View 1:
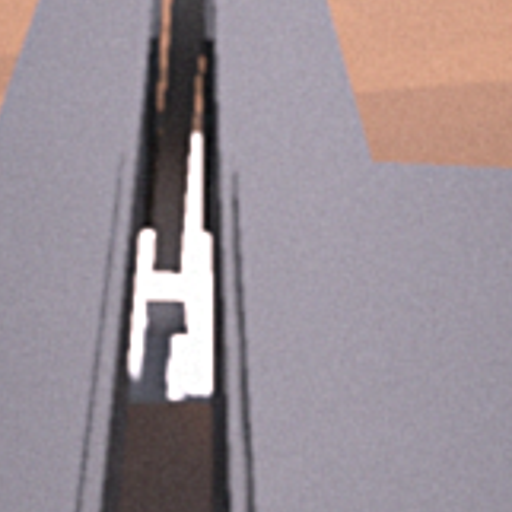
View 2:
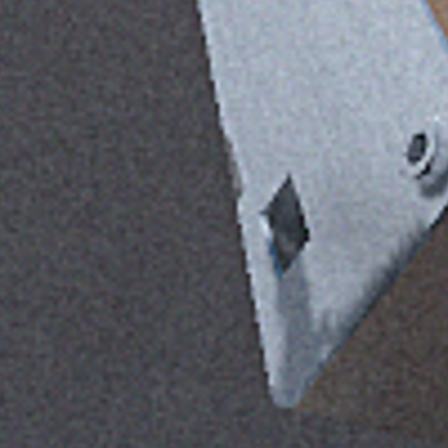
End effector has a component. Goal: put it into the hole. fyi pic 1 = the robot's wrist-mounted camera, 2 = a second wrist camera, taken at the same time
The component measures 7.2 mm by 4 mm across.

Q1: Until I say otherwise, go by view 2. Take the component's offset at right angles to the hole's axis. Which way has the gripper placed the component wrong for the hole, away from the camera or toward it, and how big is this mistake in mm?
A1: Away from the camera, 3 mm.

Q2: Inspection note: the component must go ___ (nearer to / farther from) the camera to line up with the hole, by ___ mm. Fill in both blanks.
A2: Nearer to, 3 mm

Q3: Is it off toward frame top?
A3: Yes

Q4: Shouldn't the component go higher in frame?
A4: No

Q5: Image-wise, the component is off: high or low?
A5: High
